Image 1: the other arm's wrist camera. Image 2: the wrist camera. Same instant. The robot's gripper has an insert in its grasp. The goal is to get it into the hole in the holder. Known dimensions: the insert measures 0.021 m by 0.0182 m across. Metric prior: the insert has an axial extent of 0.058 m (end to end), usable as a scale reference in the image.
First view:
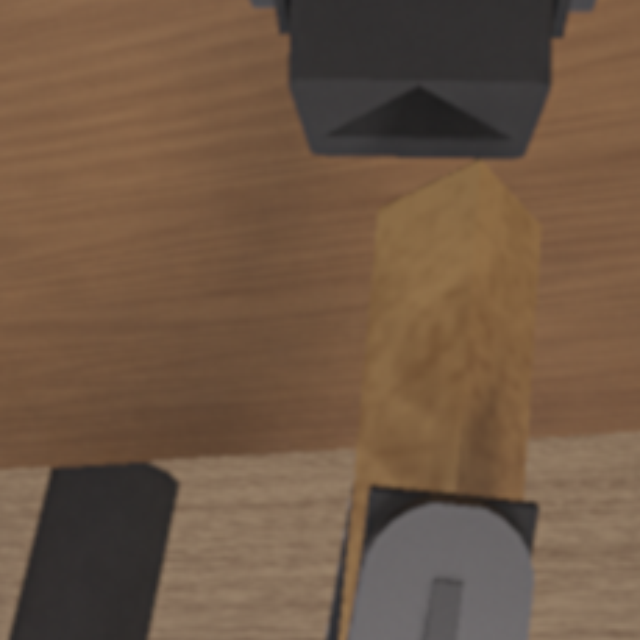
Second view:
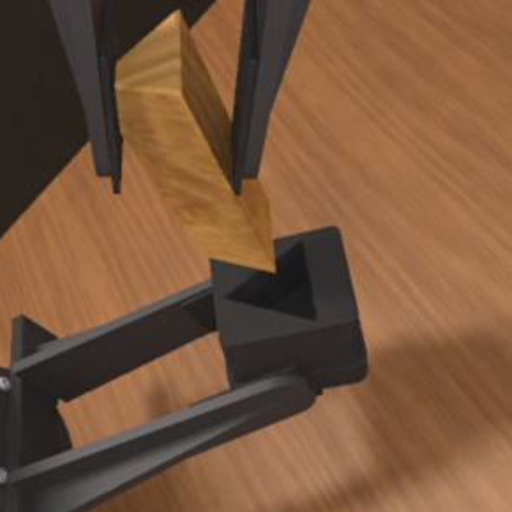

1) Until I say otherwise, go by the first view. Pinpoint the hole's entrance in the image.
[418, 124]
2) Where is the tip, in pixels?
[466, 194]
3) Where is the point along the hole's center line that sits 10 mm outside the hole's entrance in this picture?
[415, 201]
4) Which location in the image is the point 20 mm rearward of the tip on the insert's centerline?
[454, 352]
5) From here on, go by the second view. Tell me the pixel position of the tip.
[249, 244]
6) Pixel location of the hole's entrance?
[280, 285]
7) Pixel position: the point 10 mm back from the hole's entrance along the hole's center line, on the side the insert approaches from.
[275, 259]
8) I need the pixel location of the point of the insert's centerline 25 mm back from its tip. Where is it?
[213, 179]
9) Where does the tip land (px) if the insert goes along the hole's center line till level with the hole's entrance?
[255, 270]
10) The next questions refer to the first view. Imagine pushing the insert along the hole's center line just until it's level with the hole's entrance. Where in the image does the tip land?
[468, 112]
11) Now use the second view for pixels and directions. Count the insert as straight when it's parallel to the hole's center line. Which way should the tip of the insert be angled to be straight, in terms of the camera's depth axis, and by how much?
Toward the camera, 3°
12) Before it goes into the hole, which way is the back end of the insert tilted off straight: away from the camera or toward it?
The back end is tilted 3° toward the camera.
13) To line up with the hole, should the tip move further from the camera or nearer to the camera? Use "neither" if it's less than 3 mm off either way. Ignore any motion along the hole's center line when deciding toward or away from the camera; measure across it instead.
Nearer
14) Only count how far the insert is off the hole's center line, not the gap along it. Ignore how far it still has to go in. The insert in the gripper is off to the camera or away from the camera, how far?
Away from the camera, 6.5 mm.
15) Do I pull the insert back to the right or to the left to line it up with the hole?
right
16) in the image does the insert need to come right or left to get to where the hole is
right
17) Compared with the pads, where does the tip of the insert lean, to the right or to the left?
Right
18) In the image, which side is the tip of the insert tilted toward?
Right
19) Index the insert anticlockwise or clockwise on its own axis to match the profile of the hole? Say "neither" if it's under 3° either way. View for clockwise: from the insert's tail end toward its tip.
Anticlockwise
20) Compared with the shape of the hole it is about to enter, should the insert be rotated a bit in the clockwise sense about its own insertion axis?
No
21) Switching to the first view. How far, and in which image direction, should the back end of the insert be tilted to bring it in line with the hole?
3° to the right
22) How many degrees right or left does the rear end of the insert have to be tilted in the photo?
3° right.
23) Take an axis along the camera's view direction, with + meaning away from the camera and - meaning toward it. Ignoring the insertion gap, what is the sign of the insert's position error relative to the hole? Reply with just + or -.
-
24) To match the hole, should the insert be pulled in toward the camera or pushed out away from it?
Pushed out
